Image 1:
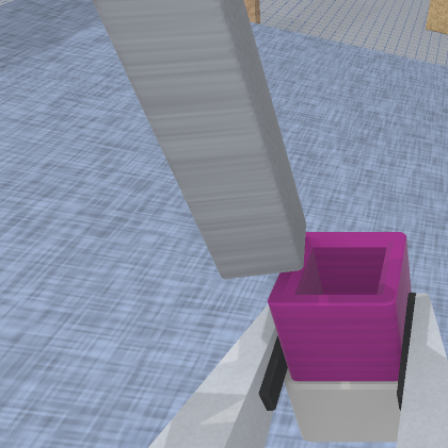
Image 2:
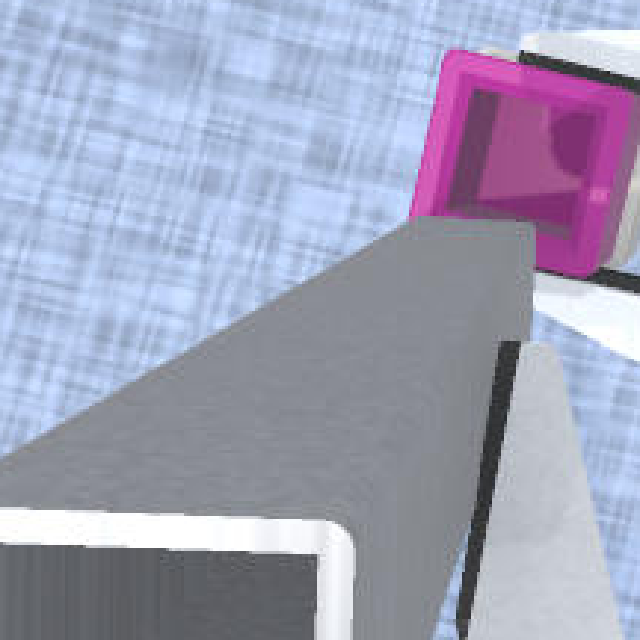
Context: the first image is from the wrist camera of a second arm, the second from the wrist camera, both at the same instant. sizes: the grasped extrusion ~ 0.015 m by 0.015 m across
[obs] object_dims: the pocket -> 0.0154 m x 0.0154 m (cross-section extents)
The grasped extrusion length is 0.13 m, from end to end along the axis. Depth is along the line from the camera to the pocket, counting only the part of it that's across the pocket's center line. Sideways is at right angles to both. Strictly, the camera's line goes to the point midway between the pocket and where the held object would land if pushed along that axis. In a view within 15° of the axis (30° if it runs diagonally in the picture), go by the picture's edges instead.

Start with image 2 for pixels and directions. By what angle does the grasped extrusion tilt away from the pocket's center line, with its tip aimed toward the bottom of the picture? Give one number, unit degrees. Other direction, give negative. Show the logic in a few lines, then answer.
Tip at x=471, y=281
50 mm back along its center line: x=418, y=348
If it were straight, that would be at x=352, y=333
The difference has a component of 15.8 px toward the bottom of the picture
At about 11.45 px/mm, that's 15.8 / 11.45 = 1.4 mm
Its back end leans asin(1.4 / 50) = 2° that way, so its tip points toward the top of the picture
=> -2

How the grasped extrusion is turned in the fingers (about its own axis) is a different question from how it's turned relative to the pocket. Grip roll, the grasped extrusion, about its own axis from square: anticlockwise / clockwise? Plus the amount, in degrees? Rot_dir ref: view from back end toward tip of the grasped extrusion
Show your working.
Across its tip, its midline runs from x=407, y=278 to x=534, y=285
Square in the fingers, that would run from x=407, y=281 to x=534, y=281
So it's rolled about 3° clockwise
=> 3° clockwise

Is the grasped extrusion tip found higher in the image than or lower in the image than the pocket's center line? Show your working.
Tip at x=471, y=281, pocket at x=518, y=163
Gap along the axis ≈ 2.5 mm
Pushed straight in, it lands at x=475, y=279
Its miss has a component of 116.3 px toward the bottom of the picture
Scale that way ≈ 8.28 px/mm
Offset = 116.3 / 8.28 = 14.0 mm
=> lower

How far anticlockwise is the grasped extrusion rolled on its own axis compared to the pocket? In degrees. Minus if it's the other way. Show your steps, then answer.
Across its tip, its midline runs from x=407, y=278 to x=534, y=285
Matched to the pocket, that would run from x=409, y=267 to x=532, y=295
So it's rolled about 10° anticlockwise
=> 10
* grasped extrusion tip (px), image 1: x=265, y=248
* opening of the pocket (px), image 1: x=341, y=264
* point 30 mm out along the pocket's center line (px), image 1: x=314, y=117
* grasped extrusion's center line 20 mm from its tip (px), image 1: x=234, y=161
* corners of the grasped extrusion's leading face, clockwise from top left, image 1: x=231, y=227, x=306, y=219, x=303, y=270, x=220, y=279
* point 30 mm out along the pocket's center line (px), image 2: x=466, y=167
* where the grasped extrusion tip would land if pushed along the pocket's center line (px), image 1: x=268, y=258
